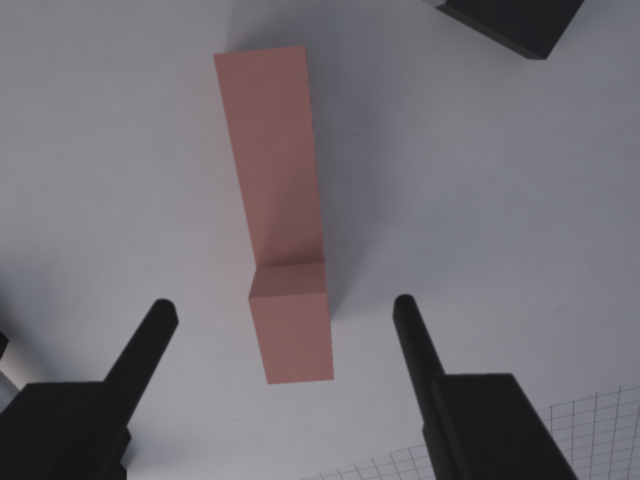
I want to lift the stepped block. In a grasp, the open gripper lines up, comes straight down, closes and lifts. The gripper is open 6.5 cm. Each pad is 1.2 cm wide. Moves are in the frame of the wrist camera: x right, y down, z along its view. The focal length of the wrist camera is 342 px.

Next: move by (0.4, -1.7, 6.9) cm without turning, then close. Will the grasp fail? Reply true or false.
false
